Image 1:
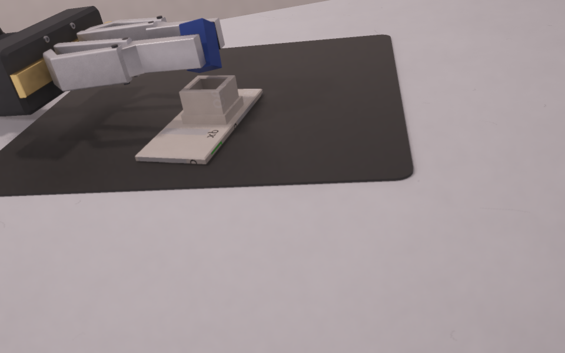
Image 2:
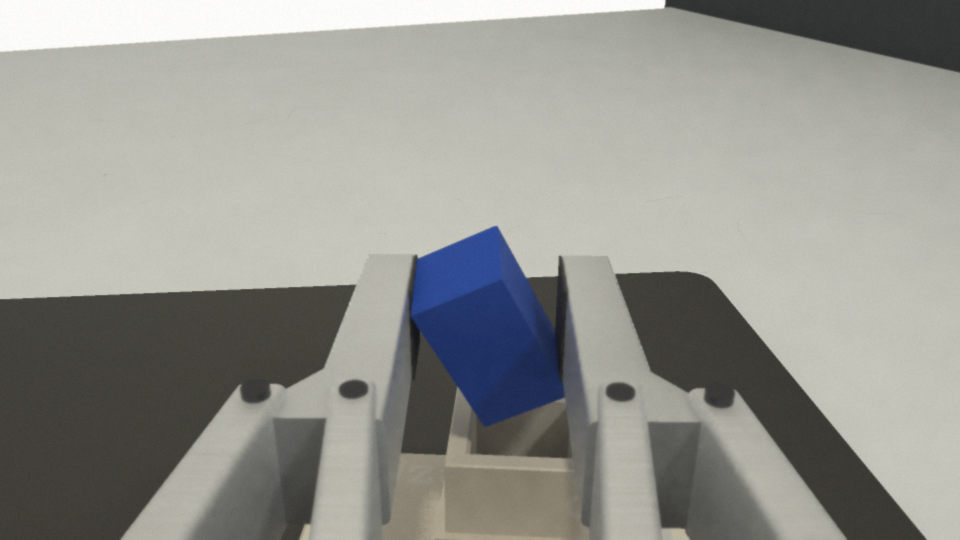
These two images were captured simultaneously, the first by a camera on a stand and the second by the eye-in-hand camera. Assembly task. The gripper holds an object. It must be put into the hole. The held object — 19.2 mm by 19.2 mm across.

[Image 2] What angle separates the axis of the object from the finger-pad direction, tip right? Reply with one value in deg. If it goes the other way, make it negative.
26
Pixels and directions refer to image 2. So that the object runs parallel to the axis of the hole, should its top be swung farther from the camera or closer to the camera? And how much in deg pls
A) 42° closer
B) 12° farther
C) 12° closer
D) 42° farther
B
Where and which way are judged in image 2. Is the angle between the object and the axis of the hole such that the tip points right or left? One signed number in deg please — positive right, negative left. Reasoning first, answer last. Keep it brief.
Tip at x=524, y=383
30 mm back along its center line: x=462, y=281
If it were straight, that would be at x=528, y=255
The difference has a component of 64.2 px left
At about 4.99 px/mm, that's 64.2 / 4.99 = 12.9 mm
Its top leans asin(12.9 / 30) = 25° that way, so its tip points right
So: 25
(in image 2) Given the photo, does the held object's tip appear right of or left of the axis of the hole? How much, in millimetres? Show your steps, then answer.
Tip at x=524, y=383, hole at x=522, y=424
Gap along the axis ≈ 10.6 mm
Pushed straight in, it lands at x=522, y=424
Its miss has a component of 0.2 px right
Scale that way ≈ 4.53 px/mm
Offset = 0.2 / 4.53 = 0.0 mm
So: 0.0 mm
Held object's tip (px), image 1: x=204, y=69
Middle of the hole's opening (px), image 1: x=207, y=83
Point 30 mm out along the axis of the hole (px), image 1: x=199, y=43
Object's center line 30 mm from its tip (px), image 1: x=197, y=28
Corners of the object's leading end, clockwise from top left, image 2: x=485, y=370, x=558, y=342, x=567, y=397, x=488, y=426
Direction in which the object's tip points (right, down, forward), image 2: [0.43, 0.74, 0.51]
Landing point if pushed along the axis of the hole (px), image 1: x=207, y=83
